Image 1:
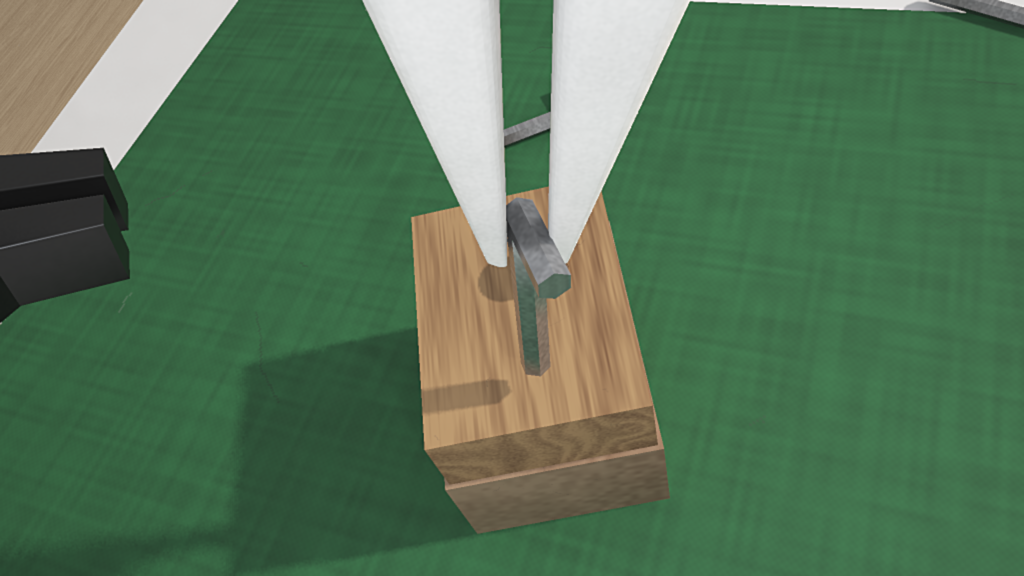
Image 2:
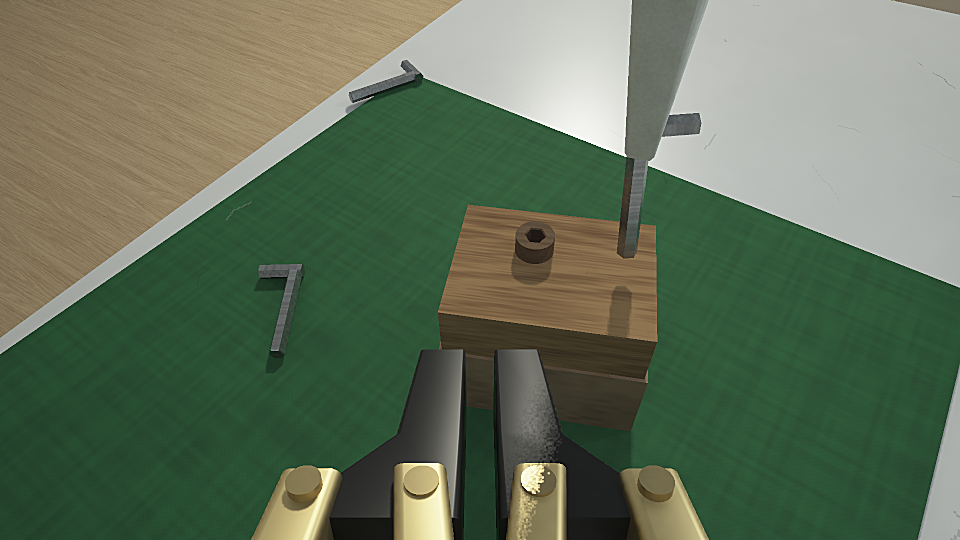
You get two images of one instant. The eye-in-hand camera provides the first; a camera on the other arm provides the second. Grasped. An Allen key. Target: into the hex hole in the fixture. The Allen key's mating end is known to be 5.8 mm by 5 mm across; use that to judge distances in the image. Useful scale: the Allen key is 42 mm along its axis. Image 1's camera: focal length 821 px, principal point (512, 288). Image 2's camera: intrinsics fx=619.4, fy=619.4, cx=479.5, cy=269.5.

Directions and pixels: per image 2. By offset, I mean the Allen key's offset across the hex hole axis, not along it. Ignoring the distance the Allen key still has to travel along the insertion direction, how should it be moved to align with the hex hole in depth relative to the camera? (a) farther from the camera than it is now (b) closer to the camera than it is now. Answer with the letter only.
a
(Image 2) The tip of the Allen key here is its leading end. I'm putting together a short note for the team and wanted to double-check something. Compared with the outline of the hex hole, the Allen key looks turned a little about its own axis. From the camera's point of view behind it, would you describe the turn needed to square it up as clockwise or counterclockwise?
Clockwise
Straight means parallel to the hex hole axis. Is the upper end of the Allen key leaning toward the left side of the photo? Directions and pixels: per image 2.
Yes
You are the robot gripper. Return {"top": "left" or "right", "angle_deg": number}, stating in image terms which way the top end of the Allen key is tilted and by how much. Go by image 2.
{"top": "left", "angle_deg": 5}
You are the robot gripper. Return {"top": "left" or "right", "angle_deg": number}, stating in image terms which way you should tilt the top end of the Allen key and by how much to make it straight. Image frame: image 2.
{"top": "right", "angle_deg": 5}
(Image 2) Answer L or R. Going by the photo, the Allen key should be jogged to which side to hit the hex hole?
L
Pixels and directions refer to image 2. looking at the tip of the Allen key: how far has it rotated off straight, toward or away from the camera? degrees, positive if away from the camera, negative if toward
-8°
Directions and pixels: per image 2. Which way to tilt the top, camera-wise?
Toward the camera.
